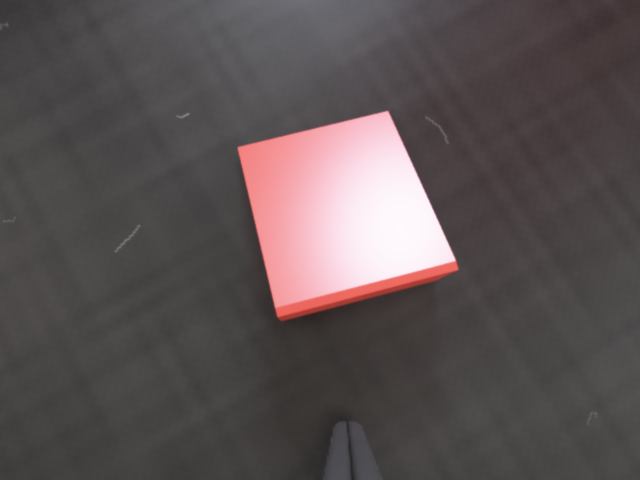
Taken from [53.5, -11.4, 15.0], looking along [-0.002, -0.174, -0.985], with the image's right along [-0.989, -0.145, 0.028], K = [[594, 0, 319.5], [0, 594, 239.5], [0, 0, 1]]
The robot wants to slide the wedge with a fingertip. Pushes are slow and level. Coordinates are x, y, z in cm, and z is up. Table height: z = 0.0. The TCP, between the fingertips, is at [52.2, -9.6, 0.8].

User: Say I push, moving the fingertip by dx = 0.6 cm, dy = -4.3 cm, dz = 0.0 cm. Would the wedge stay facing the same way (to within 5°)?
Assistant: Yes

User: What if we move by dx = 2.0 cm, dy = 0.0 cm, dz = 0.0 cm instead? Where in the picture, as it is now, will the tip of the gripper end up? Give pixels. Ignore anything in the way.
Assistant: [262, 417]
